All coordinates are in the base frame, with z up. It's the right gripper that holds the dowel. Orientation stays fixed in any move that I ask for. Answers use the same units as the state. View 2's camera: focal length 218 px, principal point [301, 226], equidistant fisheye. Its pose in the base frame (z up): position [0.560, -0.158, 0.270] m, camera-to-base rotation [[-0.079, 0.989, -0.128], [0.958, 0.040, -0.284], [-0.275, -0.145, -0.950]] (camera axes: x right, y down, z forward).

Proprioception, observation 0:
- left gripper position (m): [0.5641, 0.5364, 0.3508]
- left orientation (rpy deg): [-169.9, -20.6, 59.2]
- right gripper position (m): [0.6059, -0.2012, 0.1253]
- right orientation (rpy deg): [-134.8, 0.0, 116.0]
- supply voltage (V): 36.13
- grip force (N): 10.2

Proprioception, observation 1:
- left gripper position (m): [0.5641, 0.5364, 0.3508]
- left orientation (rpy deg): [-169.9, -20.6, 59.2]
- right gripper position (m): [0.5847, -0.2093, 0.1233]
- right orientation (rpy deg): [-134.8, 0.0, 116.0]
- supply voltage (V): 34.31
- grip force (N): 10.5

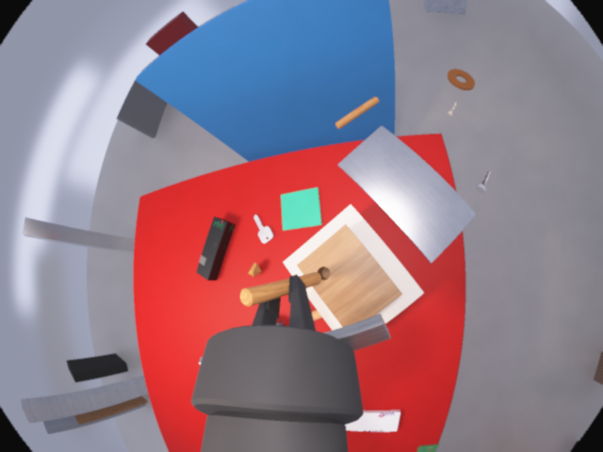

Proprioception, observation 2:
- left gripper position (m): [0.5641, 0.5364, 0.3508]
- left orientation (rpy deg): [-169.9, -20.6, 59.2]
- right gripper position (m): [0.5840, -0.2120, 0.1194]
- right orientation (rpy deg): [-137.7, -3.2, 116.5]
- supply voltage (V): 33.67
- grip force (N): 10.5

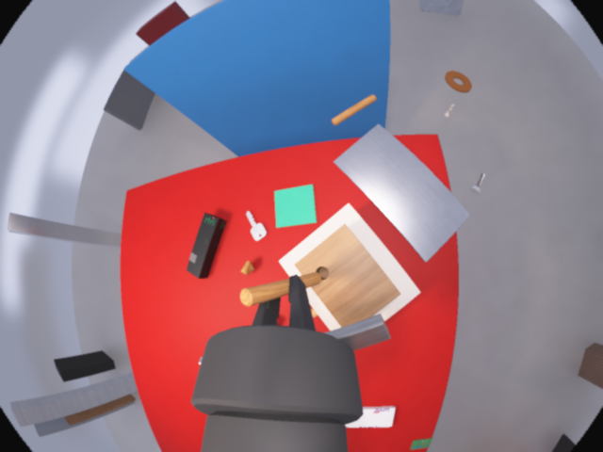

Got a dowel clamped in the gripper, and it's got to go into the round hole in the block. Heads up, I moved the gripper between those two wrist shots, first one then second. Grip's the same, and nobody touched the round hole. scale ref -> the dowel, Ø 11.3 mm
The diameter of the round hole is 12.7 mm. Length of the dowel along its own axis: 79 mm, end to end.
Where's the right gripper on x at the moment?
0.5840
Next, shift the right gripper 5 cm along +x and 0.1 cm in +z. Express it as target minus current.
[0.0500, 0.0000, 0.0010]
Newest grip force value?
10.5 N
